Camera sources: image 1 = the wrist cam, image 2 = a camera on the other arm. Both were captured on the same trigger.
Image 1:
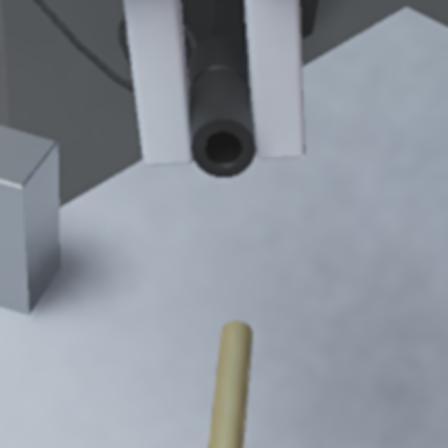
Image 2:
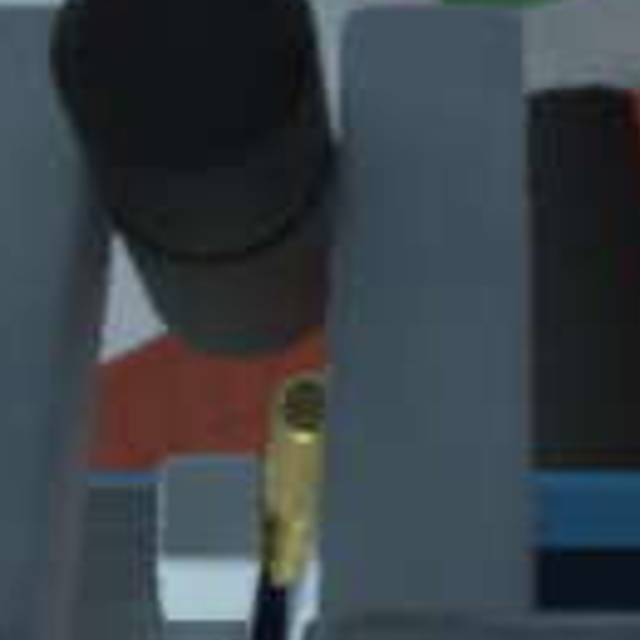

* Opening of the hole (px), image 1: (223, 149)
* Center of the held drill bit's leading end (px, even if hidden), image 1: (237, 331)
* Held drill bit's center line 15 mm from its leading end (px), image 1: (230, 395)
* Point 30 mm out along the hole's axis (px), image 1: (228, 239)
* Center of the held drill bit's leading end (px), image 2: (308, 406)
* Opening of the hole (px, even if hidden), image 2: (245, 256)
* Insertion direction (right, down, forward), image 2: [0.00, -0.44, -0.90]
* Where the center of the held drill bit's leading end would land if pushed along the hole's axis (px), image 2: (256, 207)
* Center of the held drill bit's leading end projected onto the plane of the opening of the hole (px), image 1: (227, 163)
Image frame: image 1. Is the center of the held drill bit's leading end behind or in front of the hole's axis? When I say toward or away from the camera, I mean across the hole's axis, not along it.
Behind
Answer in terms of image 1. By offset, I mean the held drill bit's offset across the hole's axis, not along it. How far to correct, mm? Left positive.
1 mm
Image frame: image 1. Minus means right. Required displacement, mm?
1 mm
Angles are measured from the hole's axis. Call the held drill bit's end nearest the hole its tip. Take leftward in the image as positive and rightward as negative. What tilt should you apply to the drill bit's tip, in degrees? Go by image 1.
6°
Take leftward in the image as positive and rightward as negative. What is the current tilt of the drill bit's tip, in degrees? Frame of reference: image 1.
-6°
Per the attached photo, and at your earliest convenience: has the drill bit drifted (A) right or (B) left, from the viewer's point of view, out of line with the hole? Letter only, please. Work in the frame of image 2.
A
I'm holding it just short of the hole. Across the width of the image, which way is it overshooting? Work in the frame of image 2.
To the right.
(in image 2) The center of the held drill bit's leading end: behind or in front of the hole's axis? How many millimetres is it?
3 mm behind
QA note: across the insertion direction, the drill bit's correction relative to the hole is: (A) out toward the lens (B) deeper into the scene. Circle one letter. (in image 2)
A
